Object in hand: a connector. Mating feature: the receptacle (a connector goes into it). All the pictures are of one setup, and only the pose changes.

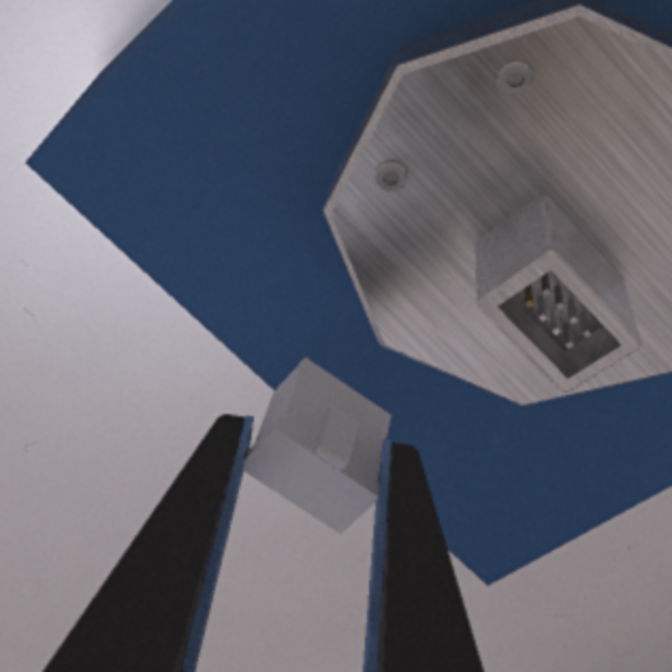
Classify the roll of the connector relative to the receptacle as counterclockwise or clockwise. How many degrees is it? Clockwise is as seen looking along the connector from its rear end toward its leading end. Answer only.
counterclockwise, 12°

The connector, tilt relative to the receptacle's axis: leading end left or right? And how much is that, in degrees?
right, 5°

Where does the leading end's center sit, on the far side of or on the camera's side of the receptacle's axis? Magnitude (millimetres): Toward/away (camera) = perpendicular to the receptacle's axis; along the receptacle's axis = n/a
far side, 12 mm

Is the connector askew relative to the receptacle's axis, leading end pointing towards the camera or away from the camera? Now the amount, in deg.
towards, 2°
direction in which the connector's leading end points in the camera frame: [0.23, -0.51, 0.83]

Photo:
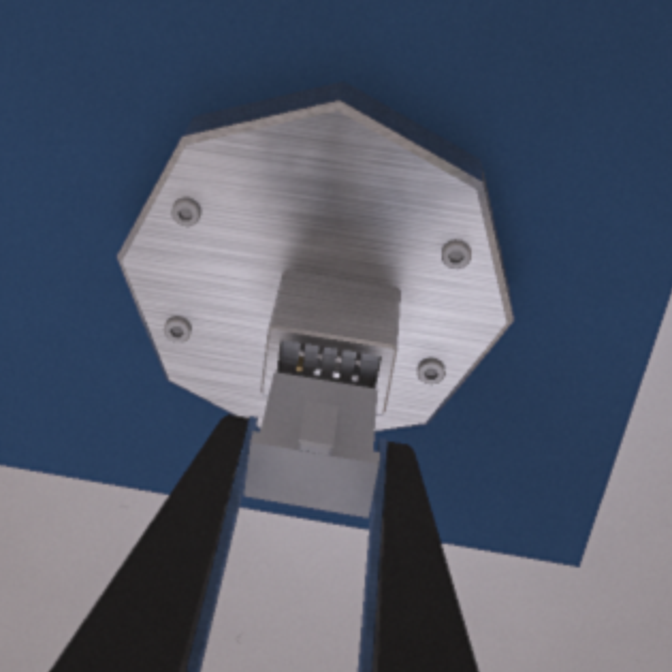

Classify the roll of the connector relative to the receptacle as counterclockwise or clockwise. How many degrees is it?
0°

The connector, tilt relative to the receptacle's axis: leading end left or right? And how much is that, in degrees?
0°

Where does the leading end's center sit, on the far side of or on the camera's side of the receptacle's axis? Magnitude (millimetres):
0 mm

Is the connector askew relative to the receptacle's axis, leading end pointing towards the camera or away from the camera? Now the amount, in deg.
0°
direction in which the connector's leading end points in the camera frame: [0.14, -0.47, 0.87]

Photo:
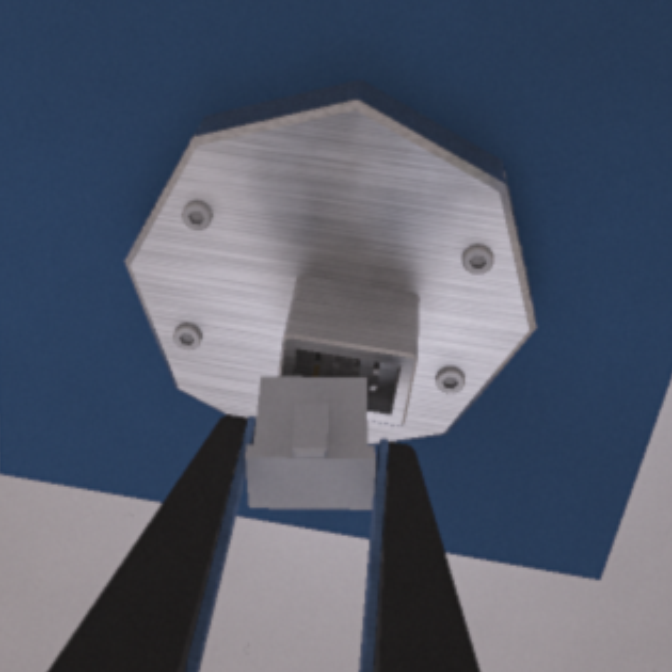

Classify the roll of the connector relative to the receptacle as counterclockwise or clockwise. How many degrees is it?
counterclockwise, 8°

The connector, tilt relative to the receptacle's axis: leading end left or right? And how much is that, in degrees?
left, 5°

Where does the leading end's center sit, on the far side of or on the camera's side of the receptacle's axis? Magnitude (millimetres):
far side, 2 mm

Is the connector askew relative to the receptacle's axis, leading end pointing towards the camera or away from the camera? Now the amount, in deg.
towards, 4°
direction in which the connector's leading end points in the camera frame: [0.06, -0.55, 0.83]

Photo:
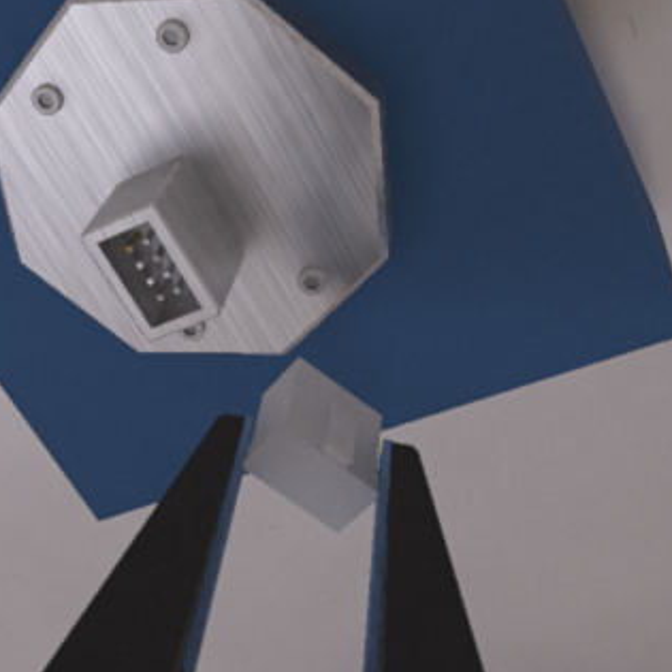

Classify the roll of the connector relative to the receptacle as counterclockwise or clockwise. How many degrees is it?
counterclockwise, 24°

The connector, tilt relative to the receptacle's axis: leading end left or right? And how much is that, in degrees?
left, 2°

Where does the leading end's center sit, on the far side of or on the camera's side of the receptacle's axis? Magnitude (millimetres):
far side, 8 mm
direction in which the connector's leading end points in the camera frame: [0.14, -0.47, 0.87]

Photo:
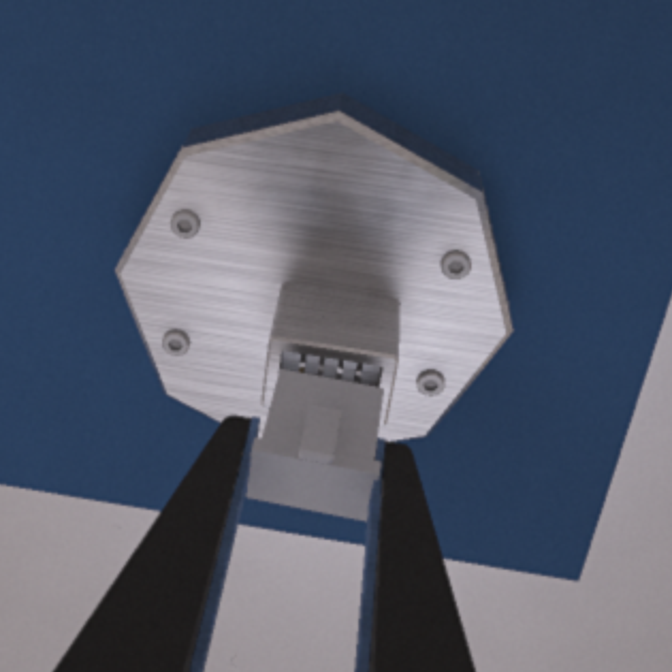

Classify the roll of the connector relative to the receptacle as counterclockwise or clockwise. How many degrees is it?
0°

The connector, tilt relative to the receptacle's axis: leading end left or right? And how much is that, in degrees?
right, 3°

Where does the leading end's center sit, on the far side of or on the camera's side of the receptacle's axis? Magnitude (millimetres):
camera's side, 2 mm

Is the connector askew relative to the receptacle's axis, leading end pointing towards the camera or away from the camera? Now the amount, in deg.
towards, 8°
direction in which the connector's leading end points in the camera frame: [0.18, -0.57, 0.80]

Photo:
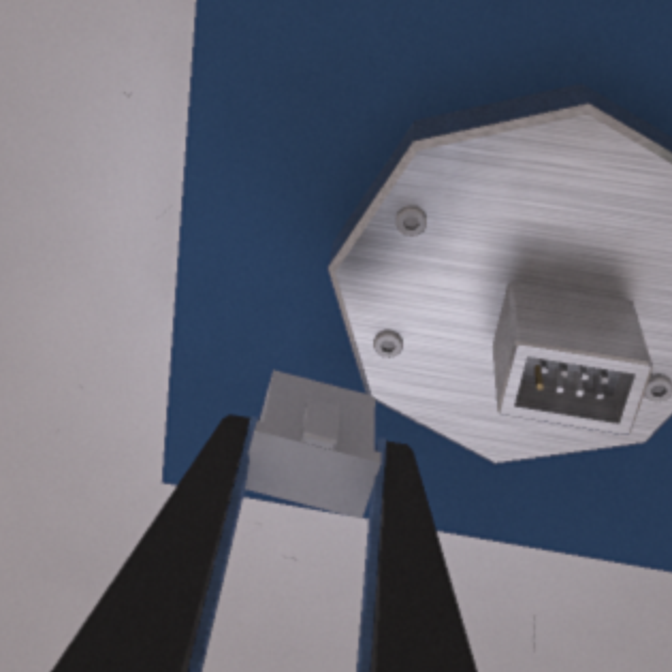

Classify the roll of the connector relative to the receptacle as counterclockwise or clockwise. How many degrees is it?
clockwise, 7°

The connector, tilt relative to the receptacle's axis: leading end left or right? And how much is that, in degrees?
left, 2°

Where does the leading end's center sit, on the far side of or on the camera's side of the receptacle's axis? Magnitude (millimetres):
0 mm

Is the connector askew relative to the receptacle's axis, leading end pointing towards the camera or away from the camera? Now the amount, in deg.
away, 5°
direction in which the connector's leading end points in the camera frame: [0.10, -0.40, 0.91]
